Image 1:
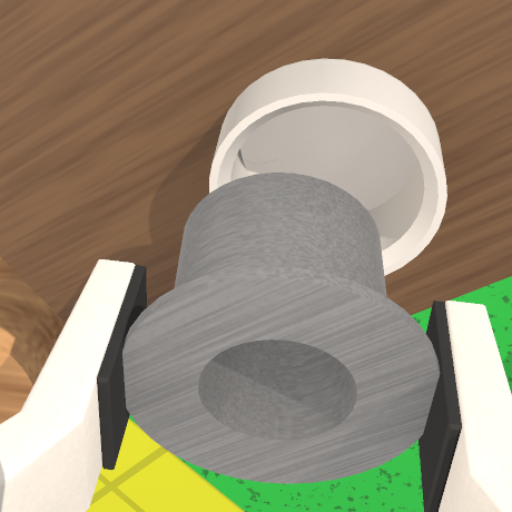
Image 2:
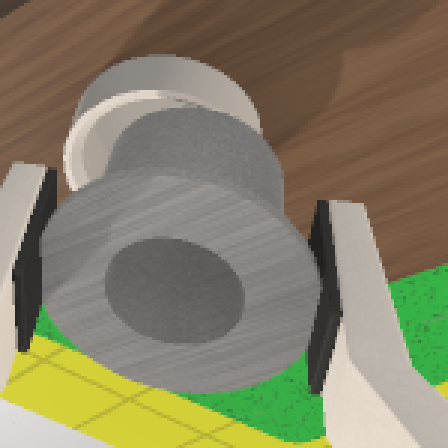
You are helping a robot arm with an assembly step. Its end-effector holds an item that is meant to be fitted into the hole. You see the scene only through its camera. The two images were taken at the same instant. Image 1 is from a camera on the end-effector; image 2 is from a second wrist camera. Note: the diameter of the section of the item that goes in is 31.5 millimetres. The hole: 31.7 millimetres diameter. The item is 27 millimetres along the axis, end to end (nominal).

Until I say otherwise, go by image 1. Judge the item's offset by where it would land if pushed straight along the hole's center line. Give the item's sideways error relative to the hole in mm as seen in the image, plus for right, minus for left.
-6.4 mm
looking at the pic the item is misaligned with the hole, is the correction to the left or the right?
to the right
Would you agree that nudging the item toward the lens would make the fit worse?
No
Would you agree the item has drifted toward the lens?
No
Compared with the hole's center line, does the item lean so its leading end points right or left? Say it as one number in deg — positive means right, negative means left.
-3
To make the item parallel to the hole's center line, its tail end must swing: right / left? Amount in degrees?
3° left
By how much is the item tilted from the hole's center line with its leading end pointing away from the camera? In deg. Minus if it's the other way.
-4
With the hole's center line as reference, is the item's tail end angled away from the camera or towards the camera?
away
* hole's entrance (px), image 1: (325, 196)
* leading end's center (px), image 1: (280, 249)
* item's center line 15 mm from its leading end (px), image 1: (278, 323)
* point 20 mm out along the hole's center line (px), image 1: (321, 279)
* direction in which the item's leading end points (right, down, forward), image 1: [0.08, -0.57, 0.82]
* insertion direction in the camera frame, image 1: [0.14, -0.51, 0.85]
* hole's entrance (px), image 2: (161, 171)
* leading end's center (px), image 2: (193, 181)
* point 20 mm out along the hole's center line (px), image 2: (149, 249)
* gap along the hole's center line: 8.0 mm
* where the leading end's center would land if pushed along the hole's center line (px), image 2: (196, 153)
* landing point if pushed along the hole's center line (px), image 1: (284, 219)
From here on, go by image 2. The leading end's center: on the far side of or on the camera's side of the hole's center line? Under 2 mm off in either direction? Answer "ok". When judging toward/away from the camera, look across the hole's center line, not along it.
camera's side
